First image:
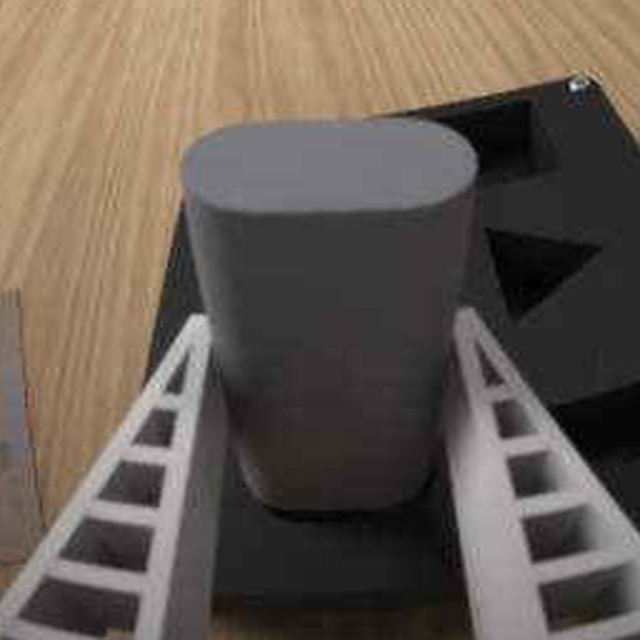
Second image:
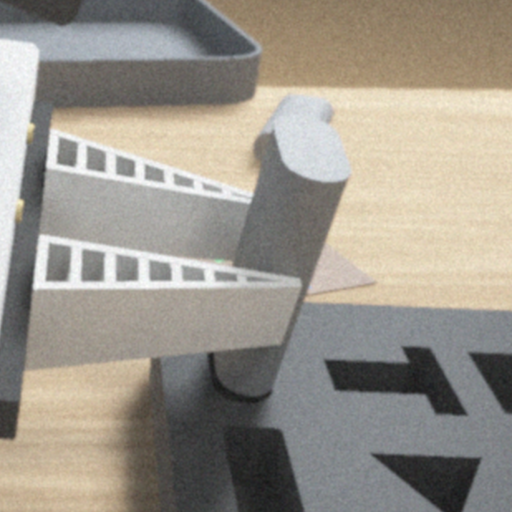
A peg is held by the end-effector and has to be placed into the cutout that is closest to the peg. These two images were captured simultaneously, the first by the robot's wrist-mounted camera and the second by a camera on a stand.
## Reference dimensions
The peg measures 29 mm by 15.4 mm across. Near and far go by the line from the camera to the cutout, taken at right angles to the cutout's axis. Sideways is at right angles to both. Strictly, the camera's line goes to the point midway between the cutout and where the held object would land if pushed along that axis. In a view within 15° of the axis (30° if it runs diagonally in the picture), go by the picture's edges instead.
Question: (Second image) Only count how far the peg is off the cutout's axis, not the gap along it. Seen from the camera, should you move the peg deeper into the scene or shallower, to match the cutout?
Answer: Shallower
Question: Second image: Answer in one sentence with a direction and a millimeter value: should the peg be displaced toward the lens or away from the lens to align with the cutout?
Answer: It should be displaced 1 mm toward the lens.
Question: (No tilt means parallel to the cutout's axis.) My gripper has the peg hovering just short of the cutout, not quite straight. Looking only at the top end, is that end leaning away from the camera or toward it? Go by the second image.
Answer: Toward the camera.
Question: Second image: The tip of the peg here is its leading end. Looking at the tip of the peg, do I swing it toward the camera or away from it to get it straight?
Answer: Toward
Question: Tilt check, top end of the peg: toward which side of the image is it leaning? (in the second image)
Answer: Right
